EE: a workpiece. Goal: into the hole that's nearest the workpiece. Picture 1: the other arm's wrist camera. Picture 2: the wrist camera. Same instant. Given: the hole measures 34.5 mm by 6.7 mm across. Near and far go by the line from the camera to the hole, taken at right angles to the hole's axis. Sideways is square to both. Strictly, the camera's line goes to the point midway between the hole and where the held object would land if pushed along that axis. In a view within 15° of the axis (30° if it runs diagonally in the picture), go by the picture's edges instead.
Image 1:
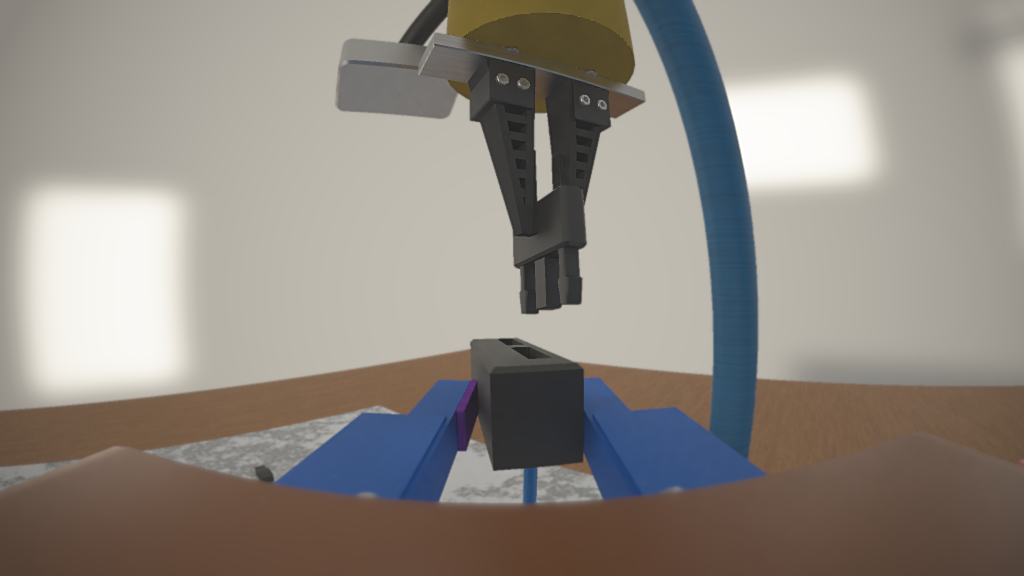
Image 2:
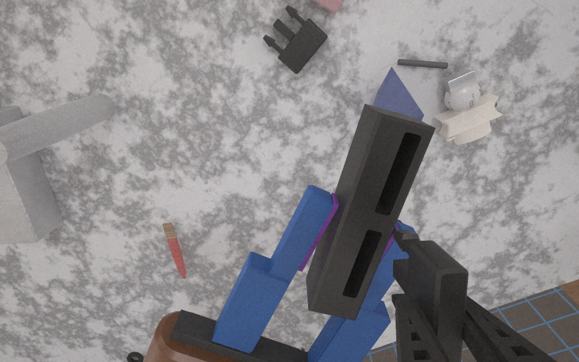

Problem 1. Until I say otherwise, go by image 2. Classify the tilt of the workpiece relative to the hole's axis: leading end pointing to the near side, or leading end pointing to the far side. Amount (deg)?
Far side, 4.8 degrees
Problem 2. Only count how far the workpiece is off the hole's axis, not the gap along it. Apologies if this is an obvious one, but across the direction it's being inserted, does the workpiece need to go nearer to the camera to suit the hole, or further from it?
further
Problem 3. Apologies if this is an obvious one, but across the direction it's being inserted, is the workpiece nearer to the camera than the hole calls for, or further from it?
nearer
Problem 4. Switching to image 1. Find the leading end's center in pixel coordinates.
(549, 309)
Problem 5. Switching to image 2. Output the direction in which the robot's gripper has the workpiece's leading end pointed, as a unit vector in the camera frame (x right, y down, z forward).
[-0.05, -0.23, 0.97]
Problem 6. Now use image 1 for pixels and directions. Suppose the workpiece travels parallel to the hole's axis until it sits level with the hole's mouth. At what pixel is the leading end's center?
(549, 347)
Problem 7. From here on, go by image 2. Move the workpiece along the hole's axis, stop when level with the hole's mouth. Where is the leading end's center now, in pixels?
(390, 248)
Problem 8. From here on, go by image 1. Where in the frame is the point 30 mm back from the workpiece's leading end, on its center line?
(545, 224)
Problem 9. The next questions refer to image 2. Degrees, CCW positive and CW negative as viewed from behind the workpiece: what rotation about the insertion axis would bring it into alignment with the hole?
-17.4°
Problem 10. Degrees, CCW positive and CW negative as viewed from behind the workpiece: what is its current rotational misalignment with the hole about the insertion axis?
17.4°
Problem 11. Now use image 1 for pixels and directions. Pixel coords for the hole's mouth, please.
(528, 352)
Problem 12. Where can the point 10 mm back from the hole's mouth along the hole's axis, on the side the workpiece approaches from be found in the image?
(528, 319)
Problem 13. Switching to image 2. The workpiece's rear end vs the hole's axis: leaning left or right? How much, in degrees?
Right, 5.2 degrees
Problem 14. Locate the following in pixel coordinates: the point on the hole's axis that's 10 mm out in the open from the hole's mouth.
(366, 279)
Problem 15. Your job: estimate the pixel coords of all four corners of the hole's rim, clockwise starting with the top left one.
(367, 229), (382, 232), (356, 298), (341, 295)
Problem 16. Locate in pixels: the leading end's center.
(400, 266)
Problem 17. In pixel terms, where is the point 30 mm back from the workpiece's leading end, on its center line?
(436, 313)
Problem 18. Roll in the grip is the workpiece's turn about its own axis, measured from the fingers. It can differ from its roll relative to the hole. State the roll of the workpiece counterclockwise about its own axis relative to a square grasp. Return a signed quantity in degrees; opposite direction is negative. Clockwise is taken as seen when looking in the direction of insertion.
0.1
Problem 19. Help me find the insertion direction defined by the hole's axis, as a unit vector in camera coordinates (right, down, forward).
[0.00, -0.34, 0.94]
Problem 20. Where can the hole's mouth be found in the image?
(361, 265)
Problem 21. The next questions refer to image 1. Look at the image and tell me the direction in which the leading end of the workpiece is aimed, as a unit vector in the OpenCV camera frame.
[0.03, 0.99, -0.16]
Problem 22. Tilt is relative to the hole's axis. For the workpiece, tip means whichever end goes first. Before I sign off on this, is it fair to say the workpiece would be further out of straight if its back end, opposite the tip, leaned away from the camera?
Yes
